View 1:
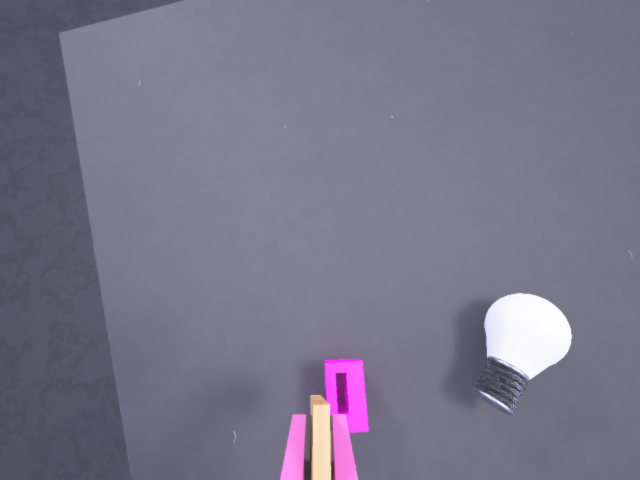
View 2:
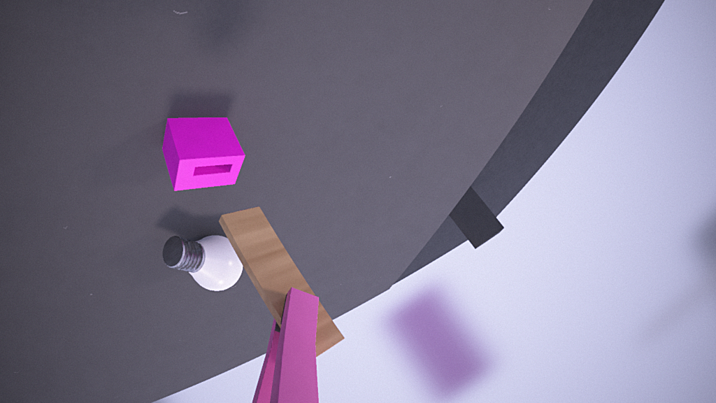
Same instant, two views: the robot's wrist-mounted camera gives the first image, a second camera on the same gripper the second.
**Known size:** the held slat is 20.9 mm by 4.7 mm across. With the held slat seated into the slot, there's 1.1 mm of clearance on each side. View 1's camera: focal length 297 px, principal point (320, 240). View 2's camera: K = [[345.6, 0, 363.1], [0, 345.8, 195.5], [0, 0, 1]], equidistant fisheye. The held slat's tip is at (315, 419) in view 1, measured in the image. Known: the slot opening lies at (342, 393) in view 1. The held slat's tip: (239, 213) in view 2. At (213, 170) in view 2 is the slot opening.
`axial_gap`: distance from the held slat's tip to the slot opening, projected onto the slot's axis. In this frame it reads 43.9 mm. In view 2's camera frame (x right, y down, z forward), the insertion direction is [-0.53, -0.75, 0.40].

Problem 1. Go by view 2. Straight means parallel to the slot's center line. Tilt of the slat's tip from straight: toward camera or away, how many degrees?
Toward, 5°
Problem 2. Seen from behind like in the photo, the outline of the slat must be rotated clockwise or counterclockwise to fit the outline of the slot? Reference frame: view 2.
counterclockwise
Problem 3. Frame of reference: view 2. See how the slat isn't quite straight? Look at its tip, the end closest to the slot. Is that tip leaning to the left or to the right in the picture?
Left
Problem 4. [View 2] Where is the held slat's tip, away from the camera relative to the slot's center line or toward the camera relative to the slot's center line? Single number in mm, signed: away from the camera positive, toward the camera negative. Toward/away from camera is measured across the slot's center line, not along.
-17
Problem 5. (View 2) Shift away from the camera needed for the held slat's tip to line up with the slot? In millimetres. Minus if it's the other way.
+17
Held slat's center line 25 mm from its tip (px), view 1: (316, 426)
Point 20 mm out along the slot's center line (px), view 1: (344, 398)
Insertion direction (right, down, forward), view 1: [0.00, 0.34, 0.94]
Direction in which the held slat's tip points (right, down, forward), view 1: [-0.04, 0.43, 0.90]
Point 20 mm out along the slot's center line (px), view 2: (224, 196)
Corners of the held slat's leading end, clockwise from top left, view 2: (221, 214), (259, 206), (255, 212), (218, 220)
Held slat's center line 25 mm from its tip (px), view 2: (265, 258)
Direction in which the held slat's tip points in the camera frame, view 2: [-0.58, -0.76, 0.30]
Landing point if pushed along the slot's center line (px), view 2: (211, 149)
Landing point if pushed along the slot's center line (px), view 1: (316, 403)
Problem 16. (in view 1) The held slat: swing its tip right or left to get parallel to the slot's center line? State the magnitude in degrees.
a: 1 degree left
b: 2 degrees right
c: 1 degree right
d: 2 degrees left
b
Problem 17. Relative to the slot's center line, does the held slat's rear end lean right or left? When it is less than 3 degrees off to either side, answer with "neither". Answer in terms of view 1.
neither
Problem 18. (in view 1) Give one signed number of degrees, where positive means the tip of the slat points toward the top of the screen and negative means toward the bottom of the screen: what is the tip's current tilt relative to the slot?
-6
